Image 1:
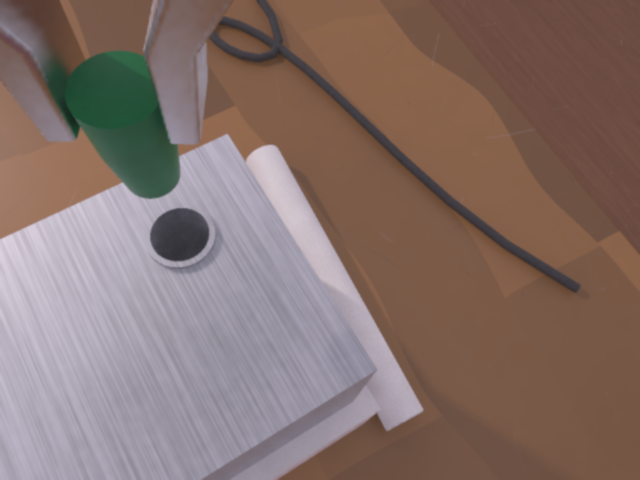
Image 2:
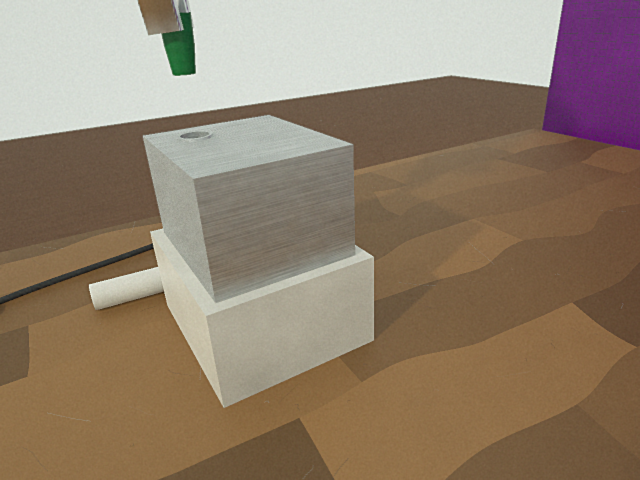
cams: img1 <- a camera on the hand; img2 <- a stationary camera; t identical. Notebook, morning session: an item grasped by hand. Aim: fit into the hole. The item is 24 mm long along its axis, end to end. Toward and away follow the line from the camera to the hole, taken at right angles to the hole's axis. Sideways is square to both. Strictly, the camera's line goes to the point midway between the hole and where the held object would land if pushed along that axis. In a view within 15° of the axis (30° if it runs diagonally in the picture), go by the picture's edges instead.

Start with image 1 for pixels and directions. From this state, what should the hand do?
It's lined up and straight, so guide it straight in.
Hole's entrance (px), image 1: (179, 234)
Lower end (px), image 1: (152, 174)
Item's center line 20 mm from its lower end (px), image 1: (123, 107)
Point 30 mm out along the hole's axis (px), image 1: (148, 166)
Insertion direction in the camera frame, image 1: [-0.05, 0.39, 0.92]
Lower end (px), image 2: (184, 74)
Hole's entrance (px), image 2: (194, 134)
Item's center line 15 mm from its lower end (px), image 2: (178, 37)
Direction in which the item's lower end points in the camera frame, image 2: [0.05, 0.90, 0.44]
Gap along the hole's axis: 27.1 mm
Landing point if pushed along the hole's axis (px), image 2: (194, 134)
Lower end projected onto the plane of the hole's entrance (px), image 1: (179, 234)
